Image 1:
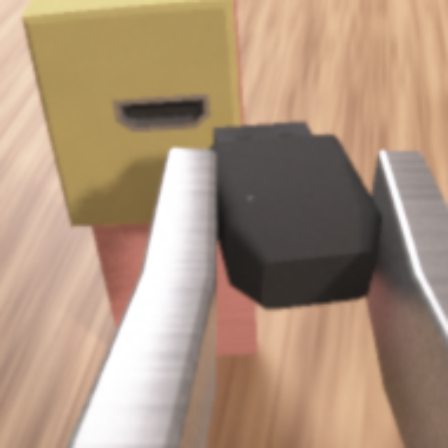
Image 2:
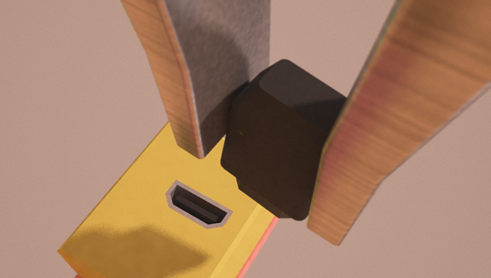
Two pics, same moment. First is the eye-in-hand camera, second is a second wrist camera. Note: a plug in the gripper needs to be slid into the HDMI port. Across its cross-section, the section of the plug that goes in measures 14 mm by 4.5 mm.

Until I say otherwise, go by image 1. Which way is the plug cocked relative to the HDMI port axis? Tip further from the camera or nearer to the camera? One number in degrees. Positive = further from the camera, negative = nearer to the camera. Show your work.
Tip at (259, 136)
30 mm back along its center line: (309, 261)
If it were straight, that would be at (269, 277)
The difference has a component of 14.2 px nearer to the camera
At about 6.15 px/mm, that's 14.2 / 6.15 = 2.3 mm
Its rear end leans asin(2.3 / 30) = 4° that way, so its tip points further from the camera
Answer: +4

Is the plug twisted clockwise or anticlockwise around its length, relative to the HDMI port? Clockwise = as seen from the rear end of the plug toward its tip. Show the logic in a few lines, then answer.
Across its tip, its midline runs from (212, 140) to (304, 133)
Matched to the HDMI port, that would run from (212, 143) to (304, 130)
So it's rolled about 4° clockwise
Answer: Clockwise

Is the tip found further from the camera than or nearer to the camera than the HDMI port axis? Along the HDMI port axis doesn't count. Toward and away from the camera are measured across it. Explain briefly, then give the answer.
Image 1: tip at (259, 136), HDMI port at (162, 113)
Image 2: tip at (264, 196), HDMI port at (196, 206)
Let g be the gap along the axis, d the offset away from image 1's camera, and s the offset to the right in image 1
s ≈ 15.4 mm
In image 1 it looks 1.7 mm out along the axis: 0.54 g + 0.84 d - 0.09 s = 1.7
In image 2 it looks -1.4 mm out along the axis: 0.46 g - 0.54 d - 0.71 s = -1.4
Solving: g = 14.3 mm, d = -5.5 mm
Answer: Nearer

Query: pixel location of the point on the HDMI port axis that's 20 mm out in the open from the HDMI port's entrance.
(154, 186)

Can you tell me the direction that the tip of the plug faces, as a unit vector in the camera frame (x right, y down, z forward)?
[-0.15, -0.57, 0.81]

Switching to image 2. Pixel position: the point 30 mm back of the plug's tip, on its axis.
(300, 109)

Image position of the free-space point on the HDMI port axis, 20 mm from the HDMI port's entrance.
(185, 160)

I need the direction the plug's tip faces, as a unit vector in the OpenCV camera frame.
[-0.15, 0.52, 0.84]

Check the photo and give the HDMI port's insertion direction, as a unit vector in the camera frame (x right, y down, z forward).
[0.03, 0.56, 0.83]

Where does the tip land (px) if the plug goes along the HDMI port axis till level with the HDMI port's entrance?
(264, 225)

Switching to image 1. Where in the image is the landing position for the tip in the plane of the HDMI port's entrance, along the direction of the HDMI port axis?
(255, 88)

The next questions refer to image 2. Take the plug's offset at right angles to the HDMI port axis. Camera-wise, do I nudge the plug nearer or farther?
farther

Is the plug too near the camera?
Yes
